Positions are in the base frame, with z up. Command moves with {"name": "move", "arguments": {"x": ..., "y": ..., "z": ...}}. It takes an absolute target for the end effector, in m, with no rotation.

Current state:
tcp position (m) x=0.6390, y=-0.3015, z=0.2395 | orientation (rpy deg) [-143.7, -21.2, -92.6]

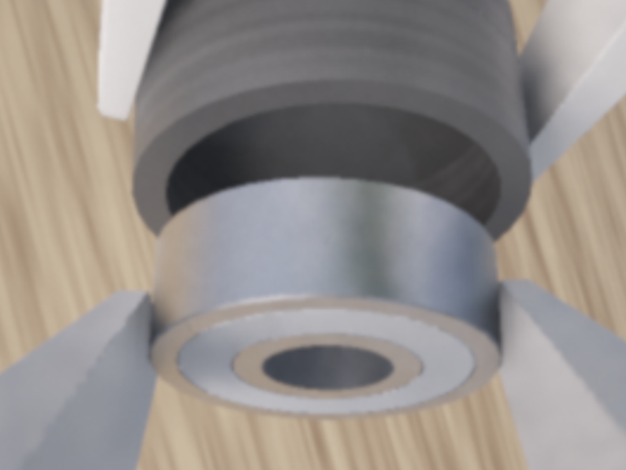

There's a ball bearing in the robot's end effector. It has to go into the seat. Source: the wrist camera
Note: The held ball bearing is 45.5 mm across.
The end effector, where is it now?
x=0.6390, y=-0.3015, z=0.2395
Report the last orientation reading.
[-143.7, -21.2, -92.6]
